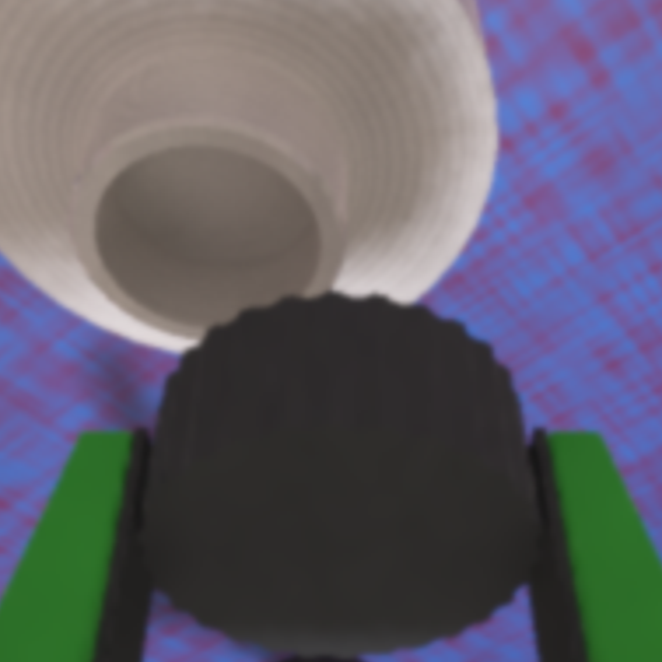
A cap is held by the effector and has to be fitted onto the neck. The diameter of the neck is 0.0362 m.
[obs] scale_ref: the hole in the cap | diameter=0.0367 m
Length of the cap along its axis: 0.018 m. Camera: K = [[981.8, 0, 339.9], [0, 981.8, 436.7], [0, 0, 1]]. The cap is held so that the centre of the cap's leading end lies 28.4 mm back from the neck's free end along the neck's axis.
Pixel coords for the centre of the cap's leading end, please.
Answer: [339, 429]
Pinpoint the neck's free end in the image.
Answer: [208, 245]
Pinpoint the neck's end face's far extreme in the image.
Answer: [208, 341]
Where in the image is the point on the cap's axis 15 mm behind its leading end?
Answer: [339, 535]
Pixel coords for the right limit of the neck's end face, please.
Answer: [340, 256]
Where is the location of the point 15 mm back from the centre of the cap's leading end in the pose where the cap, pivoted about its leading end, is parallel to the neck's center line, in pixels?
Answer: [339, 535]
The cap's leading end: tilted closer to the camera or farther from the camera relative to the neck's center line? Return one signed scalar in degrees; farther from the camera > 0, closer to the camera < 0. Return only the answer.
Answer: 0
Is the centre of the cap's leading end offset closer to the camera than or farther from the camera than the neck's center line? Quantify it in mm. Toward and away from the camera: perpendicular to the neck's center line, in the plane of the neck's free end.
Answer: farther, 2.7 mm
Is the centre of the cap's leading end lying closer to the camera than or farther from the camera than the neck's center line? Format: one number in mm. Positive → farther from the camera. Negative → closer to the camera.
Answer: 2.7
